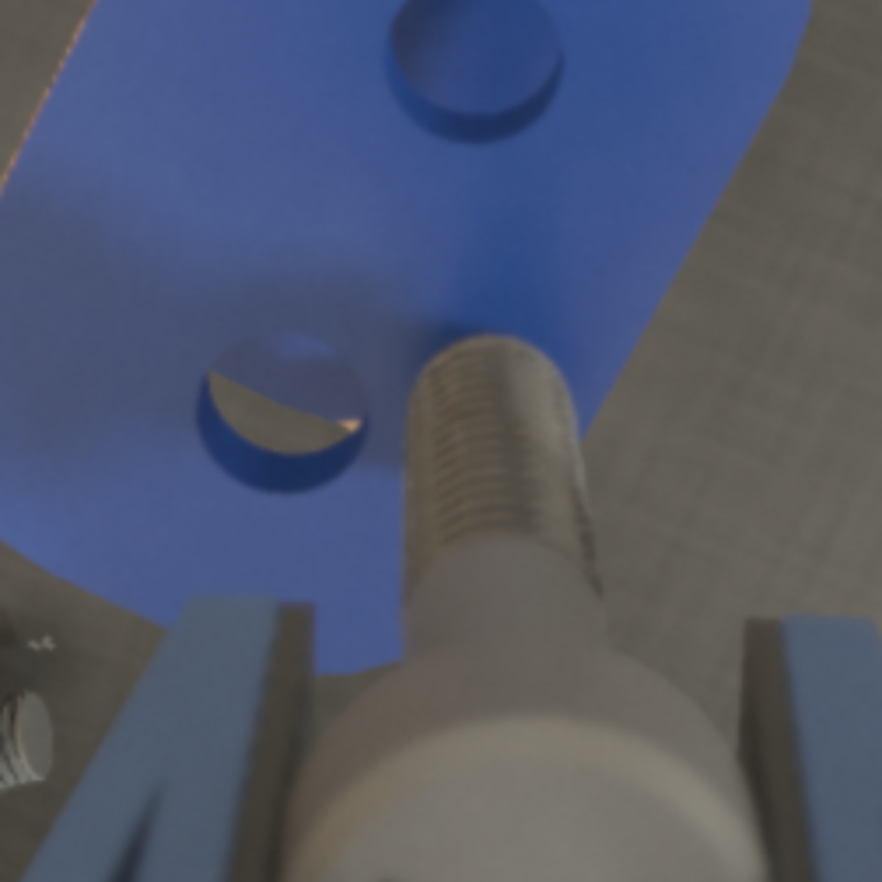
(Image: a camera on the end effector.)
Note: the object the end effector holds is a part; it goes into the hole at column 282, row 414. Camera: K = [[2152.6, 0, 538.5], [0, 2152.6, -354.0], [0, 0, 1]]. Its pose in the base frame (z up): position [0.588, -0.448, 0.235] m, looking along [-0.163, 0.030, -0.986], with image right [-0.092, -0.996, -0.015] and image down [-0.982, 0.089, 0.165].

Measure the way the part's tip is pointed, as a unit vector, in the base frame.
[-0.08, 0.07, -0.99]
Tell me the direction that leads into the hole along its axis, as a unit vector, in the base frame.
[0.00, 0.00, -1.00]
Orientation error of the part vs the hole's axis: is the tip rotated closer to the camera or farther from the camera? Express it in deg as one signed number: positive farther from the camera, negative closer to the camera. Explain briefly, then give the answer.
If it were straight, the part would be seen about 29° from end-on
It's seen about 24° from end-on
Its tail end leans 29 - 24 = 5° closer to the camera, so its tip points farther from the camera
So: 5
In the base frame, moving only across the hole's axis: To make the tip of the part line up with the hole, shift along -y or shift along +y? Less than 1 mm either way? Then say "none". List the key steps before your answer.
Move right ≈ -12.1 mm, along [-0.25, -0.97, 0.00]
Move farther from the camera ≈ 2.5 mm, along [-0.97, 0.25, 0.00]
y: -12.1 × -0.97 + 2.5 × 0.25 = 12.4 mm
So: +y
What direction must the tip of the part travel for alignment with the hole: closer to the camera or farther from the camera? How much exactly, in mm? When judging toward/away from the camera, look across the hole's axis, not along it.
Farther, 2.5 mm
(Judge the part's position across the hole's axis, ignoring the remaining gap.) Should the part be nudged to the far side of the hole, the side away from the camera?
Yes
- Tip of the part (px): [489, 413]
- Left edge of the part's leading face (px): [409, 402]
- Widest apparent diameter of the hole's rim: 175 px
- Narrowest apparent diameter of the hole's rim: 160 px
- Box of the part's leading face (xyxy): [408, 334, 570, 491]
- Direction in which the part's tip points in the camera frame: [-0.05, -0.07, 1.00]
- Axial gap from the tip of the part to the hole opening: 0.7 mm
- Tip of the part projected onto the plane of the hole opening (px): [489, 407]
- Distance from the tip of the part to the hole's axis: 12.3 mm
